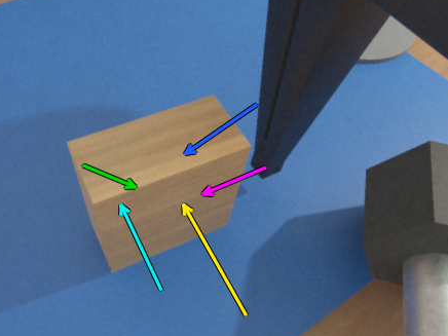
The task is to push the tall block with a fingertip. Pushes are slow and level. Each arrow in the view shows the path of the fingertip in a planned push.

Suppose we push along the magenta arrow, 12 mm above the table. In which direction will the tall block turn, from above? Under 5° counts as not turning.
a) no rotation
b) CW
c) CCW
a
